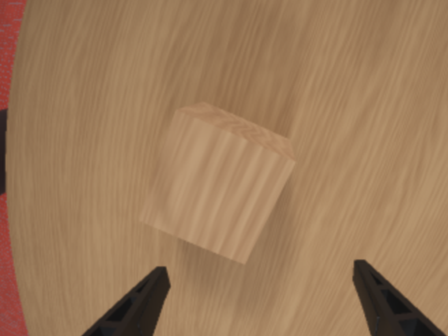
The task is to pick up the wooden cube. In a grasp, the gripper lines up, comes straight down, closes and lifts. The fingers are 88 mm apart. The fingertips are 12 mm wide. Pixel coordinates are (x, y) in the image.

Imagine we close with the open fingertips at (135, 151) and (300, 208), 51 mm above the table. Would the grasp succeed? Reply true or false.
true
